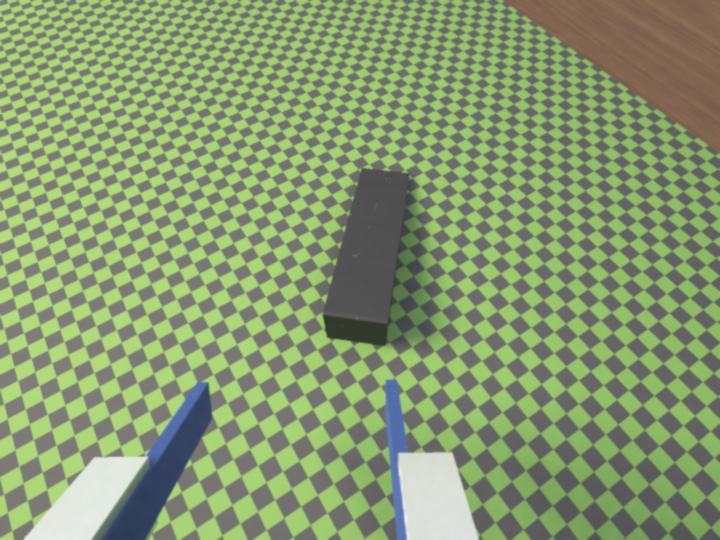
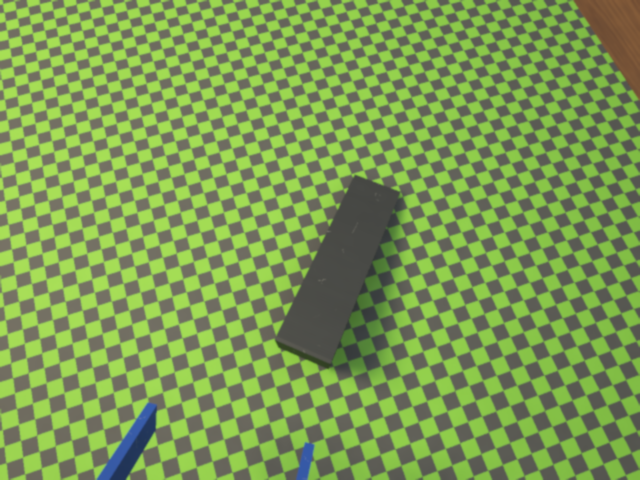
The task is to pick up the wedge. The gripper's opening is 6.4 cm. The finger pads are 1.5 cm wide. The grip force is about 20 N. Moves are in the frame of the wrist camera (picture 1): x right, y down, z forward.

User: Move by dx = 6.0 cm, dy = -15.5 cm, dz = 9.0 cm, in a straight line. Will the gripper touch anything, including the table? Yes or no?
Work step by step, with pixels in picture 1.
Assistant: Path of the gripper's tip: (298, 397) to (426, 78)
Height above the table: 5.7 cm to 5.7 cm
Nothing is in the way.
Answer: No

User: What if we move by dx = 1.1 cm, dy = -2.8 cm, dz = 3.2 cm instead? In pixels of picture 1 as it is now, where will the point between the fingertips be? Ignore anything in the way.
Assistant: (333, 314)

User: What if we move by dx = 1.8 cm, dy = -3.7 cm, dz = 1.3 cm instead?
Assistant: (348, 295)

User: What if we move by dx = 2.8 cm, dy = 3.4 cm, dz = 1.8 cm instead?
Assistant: (373, 468)
